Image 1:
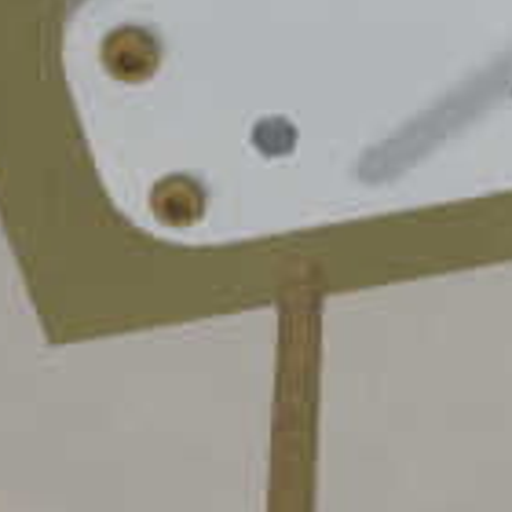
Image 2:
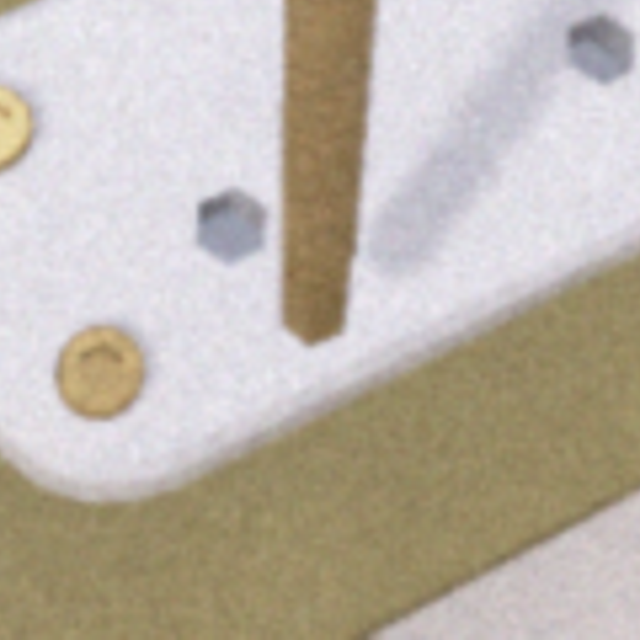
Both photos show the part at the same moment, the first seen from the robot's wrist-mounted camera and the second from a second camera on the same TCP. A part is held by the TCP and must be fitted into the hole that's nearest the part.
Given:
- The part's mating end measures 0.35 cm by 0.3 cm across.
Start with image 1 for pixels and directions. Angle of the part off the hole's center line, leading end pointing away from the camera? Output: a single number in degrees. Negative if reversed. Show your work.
If it were straight, the part would be seen about 35° from end-on
It's seen about 32° from end-on
Its back end leans 35 - 32 = 3° closer to the camera, so its leading end points farther from the camera
So: +3
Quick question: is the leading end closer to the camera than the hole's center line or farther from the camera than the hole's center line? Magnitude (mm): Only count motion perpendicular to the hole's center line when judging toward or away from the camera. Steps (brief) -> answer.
Image 1: leading end at (302, 271), hole at (274, 136)
Image 2: leading end at (314, 312), hole at (232, 225)
Let g be the gap along the axis, d the offset away from image 1's camera, and s the offset to the right in image 1
s ≈ 1.3 mm
In image 1 it looks 10.2 mm out along the axis: 0.53 g + 0.85 d = 10.2
In image 2 it looks -2.7 mm out along the axis: 0.29 g - 0.81 d + 0.51 s = -2.7
Solving: g = 8.0 mm, d = 7.0 mm
So: Farther, 7.0 mm
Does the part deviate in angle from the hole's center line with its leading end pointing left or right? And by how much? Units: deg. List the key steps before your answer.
Leading end at (302, 271)
20 mm back along its center line: (295, 416)
If it were straight, that would be at (316, 430)
The difference has a component of 20.3 px left
At about 13.55 px/mm, that's 20.3 / 13.55 = 1.5 mm
Its back end leans asin(1.5 / 20) = 4° that way, so its leading end points right
So: Right, 4 deg
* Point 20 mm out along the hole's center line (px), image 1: (287, 287)
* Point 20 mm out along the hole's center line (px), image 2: (269, 96)
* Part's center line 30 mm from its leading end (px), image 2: (326, 78)
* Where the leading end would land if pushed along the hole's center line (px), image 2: (296, 356)
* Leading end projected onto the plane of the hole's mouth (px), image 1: (297, 212)
